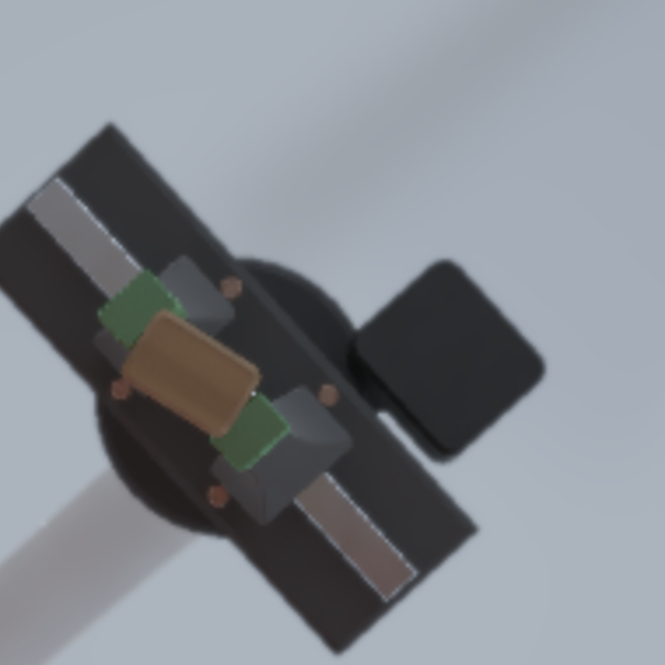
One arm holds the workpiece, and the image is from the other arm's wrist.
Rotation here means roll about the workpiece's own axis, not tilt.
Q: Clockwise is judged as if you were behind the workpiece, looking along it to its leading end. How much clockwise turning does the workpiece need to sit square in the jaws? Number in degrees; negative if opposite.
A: -15
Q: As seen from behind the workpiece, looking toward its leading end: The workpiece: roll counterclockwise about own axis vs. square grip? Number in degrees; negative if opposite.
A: -15
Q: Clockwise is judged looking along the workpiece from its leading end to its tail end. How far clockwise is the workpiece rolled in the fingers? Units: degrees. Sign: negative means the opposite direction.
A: -15
